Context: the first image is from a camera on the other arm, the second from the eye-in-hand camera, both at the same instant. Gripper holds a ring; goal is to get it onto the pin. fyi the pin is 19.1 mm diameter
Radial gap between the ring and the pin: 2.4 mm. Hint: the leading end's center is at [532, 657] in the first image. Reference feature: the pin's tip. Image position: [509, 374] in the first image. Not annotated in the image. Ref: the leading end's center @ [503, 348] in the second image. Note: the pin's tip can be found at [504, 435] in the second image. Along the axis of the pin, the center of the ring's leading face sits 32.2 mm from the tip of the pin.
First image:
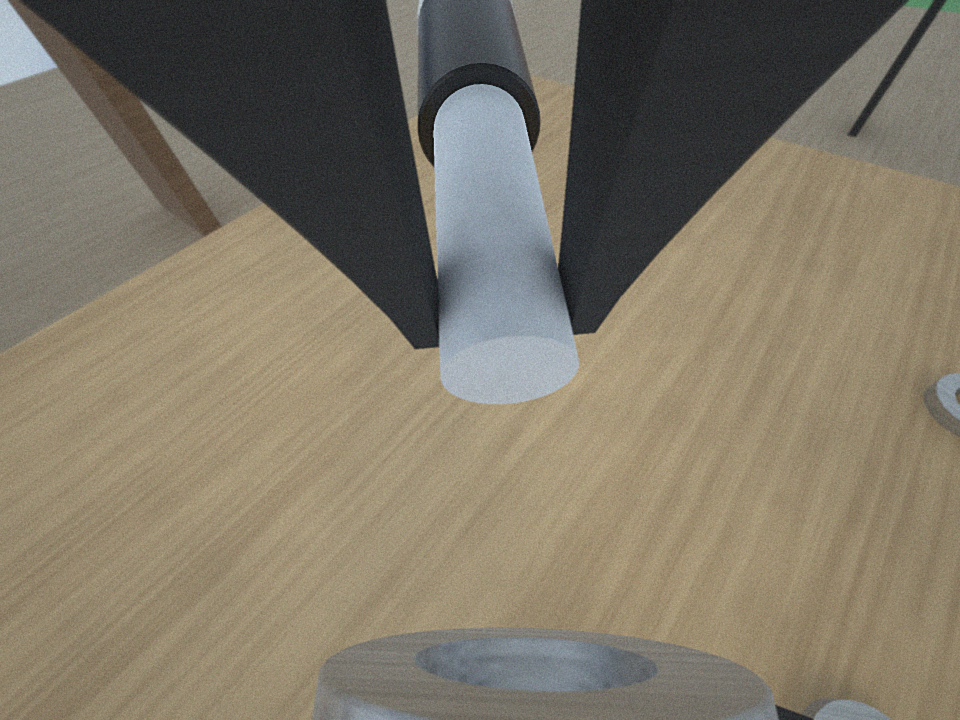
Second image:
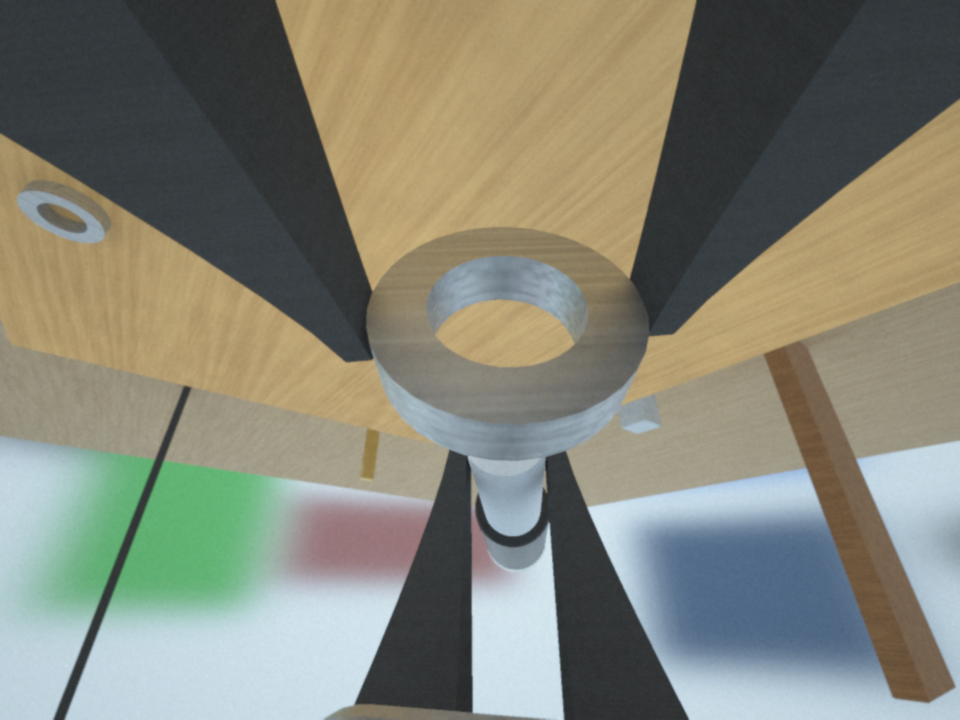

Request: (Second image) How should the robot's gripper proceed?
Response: Swing the ring's back end 6 degrees to the left and 5 degrees nearer to the camera, pivoting on its leading end. Then slide it straight on.
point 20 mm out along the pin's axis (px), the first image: [528, 527]
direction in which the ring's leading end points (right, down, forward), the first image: [0.01, -0.90, 0.43]
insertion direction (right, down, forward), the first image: [-0.07, -0.86, 0.51]
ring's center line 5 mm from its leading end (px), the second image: [505, 326]
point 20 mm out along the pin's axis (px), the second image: [500, 390]
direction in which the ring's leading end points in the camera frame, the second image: [0.00, 0.64, 0.77]
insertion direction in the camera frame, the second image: [0.09, 0.57, 0.82]
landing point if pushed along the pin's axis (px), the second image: [510, 431]
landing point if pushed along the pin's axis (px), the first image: [501, 378]
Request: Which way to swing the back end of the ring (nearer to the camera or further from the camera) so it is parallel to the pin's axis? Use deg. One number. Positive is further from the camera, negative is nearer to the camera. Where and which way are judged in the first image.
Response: -5
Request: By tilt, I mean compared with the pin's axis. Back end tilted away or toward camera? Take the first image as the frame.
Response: away
